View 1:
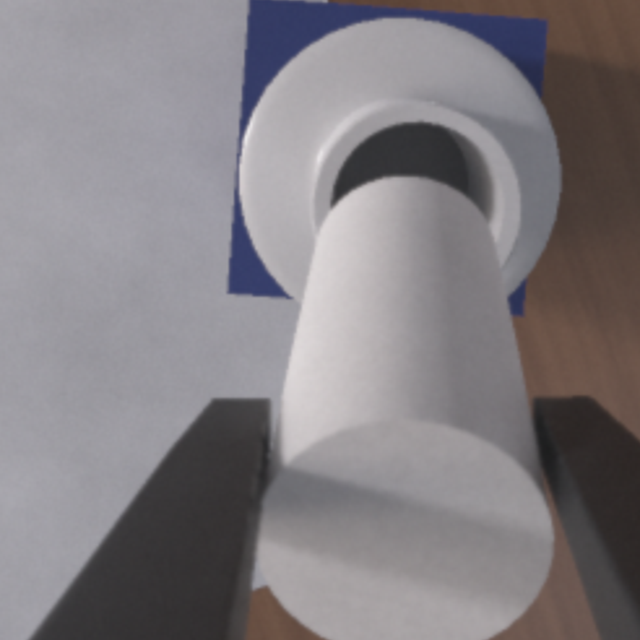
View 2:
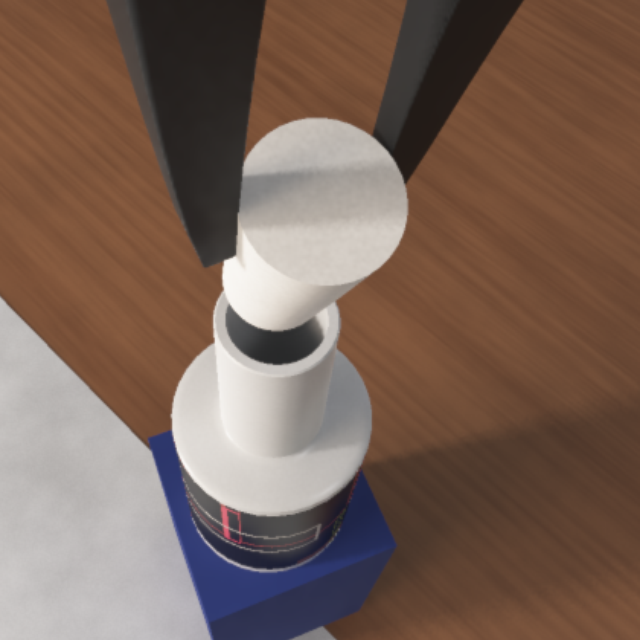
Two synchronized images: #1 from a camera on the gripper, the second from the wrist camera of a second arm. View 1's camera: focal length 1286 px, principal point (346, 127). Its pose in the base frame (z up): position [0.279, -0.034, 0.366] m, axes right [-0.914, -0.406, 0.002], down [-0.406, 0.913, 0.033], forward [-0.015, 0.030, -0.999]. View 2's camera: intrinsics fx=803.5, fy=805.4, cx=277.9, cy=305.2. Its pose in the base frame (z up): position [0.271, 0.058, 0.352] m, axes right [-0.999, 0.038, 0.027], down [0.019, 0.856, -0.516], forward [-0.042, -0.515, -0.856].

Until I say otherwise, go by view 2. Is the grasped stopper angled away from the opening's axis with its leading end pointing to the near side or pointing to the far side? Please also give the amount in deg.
Far side, 20 deg
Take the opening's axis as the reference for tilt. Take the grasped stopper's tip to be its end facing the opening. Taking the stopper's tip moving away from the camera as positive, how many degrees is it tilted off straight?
20°
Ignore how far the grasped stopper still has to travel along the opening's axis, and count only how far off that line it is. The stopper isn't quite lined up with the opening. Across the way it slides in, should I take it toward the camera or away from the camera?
away
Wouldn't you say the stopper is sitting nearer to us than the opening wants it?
Yes
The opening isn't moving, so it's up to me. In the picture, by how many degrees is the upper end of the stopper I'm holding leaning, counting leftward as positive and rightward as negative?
-7°
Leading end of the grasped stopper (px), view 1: (405, 258)
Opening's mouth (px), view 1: (417, 207)
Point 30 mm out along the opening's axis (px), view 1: (434, 237)
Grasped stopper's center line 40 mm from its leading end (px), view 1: (403, 512)
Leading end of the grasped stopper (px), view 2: (275, 278)
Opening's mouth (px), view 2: (276, 318)
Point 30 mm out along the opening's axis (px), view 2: (281, 229)
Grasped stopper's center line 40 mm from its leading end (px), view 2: (317, 208)
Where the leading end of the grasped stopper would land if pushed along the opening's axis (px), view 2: (273, 335)
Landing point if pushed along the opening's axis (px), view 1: (397, 234)
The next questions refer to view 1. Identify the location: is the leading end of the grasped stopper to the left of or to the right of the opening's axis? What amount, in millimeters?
Left, 2.4 mm
